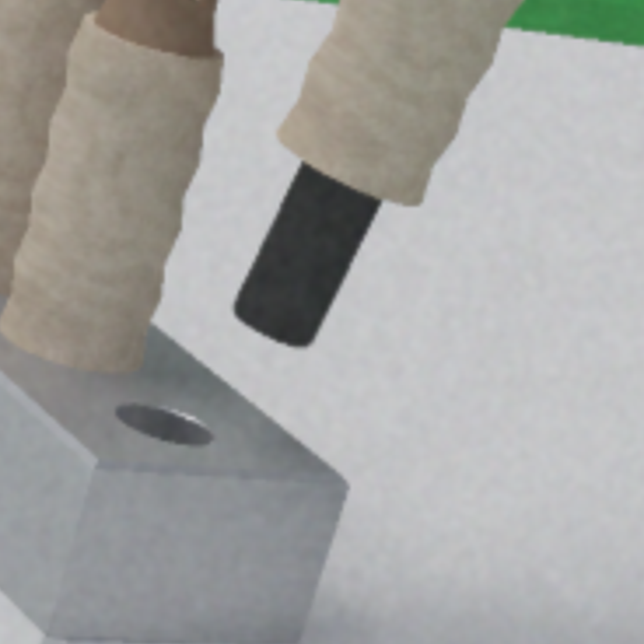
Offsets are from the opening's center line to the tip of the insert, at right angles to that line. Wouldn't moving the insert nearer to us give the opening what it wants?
Yes
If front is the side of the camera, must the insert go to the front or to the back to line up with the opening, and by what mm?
To the front, 4 mm.
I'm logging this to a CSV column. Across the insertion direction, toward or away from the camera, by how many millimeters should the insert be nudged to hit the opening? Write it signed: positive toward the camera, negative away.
4
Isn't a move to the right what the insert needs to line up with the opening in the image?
No
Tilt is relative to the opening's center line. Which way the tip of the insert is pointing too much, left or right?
It points too much to the left.
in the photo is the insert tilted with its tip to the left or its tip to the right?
left
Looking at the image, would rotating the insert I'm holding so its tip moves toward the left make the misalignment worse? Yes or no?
Yes
